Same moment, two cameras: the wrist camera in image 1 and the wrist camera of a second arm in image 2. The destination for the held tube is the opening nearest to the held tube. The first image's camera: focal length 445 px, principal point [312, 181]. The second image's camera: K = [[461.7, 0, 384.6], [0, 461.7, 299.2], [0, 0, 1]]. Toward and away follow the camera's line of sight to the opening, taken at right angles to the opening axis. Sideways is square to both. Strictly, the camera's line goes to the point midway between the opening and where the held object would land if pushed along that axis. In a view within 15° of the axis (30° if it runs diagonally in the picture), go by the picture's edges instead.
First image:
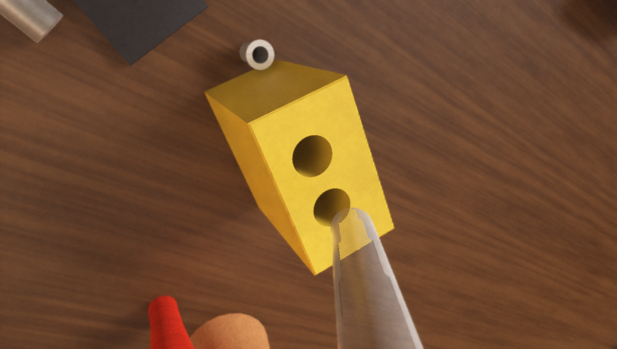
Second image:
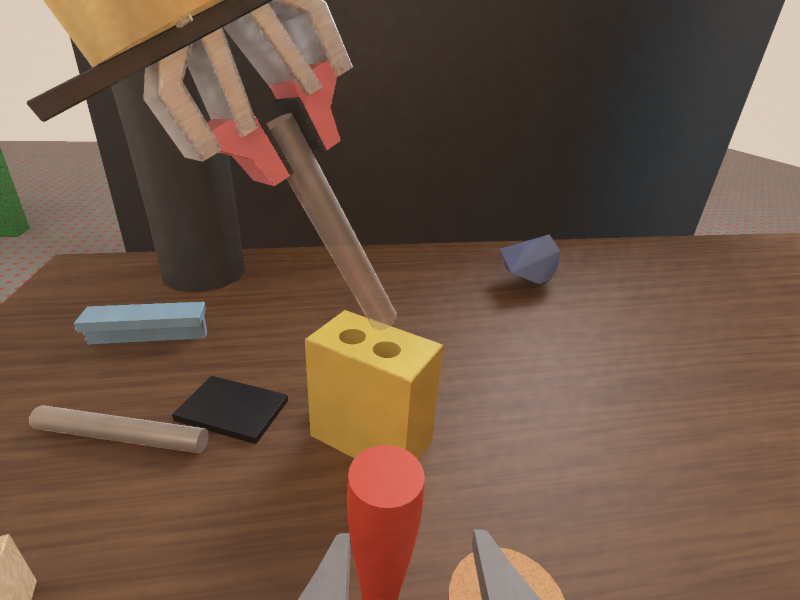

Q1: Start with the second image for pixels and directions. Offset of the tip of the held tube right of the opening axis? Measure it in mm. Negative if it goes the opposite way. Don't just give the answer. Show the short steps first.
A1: Leading end at [384, 320], opening at [386, 349]
Gap along the axis ≈ 18.1 mm
Pushed straight in, it lands at [383, 350]
Its miss has a component of 3.4 px left
Scale that way ≈ 1.93 px/mm
Offset = 3.4 / 1.93 = 1.8 mm
=> -1.8

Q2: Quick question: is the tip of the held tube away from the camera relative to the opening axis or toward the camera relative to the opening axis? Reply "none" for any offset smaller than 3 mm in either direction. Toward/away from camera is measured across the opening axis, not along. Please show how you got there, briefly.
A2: The second image: leading end at [384, 320], opening at [386, 349]
The first image: leading end at [351, 227], opening at [332, 207]
Let g be the gap along the axis, d the offset away from the second image's camera, and s the offset to the right in the second image
s ≈ -1.7 mm
In the second image it looks 14.2 mm out along the axis: 0.81 g + 0.58 d = 14.2
In the first image it looks 0.9 mm across the axis (down is positive): -1.0 d - 0.08 s = 0.9
Solving: g = 18.1 mm, d = -0.8 mm
=> none

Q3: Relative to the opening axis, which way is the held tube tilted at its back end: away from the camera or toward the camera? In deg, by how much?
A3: Toward, 9°
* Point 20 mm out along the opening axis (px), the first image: [359, 230]
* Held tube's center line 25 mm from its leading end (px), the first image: [358, 255]
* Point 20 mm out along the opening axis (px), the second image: [388, 316]
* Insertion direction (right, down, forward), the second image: [-0.04, 0.87, 0.49]
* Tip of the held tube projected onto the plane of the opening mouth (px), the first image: [327, 207]

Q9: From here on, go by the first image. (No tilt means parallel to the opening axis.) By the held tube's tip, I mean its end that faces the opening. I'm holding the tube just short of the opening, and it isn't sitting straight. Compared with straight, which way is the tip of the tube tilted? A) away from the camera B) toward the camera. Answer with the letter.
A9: A

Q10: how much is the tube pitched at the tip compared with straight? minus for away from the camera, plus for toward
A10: -24°
